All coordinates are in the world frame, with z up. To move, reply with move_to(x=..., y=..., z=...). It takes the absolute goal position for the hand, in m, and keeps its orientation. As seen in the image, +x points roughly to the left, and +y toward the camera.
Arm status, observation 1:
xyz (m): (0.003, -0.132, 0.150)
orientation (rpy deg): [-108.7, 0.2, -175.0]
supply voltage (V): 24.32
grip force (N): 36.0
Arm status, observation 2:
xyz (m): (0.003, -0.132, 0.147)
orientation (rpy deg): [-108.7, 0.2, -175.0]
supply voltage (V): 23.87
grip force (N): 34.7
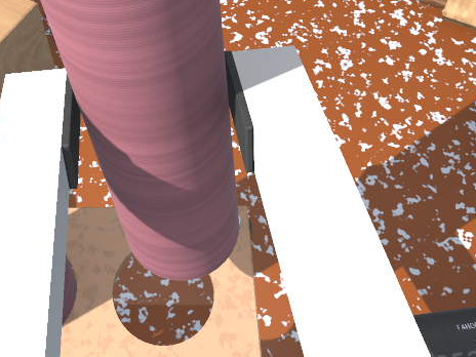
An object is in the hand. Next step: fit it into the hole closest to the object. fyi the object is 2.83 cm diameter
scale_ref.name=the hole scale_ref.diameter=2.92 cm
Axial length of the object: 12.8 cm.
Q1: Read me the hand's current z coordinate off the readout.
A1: 0.147
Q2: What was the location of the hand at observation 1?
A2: (0.003, -0.132, 0.150)
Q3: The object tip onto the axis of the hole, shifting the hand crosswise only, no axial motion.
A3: move_to(x=0.010, y=-0.129, z=0.147)
